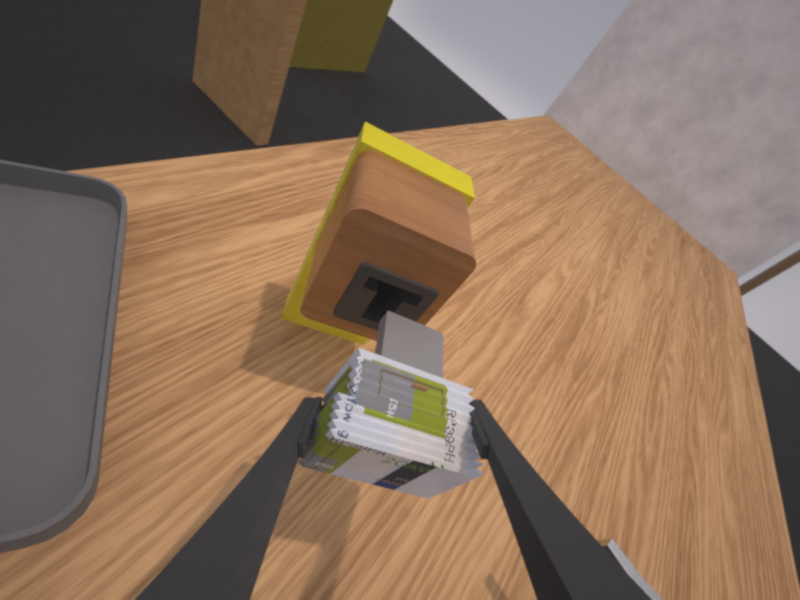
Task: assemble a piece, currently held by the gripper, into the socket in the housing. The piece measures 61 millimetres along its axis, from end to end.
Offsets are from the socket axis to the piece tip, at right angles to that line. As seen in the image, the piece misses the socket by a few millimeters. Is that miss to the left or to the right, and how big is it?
To the right, 9 mm
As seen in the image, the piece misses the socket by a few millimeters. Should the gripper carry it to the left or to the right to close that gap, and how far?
To the left, 9 mm
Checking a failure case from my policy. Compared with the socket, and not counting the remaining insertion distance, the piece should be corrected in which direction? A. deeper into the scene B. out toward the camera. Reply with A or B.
B
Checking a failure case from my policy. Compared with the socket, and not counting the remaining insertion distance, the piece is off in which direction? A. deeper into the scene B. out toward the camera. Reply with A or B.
A
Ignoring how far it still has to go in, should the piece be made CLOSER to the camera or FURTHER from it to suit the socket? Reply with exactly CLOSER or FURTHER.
CLOSER
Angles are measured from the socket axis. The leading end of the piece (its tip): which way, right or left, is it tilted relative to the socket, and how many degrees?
Right, 3°
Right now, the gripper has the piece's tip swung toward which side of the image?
Right
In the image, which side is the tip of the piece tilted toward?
Right
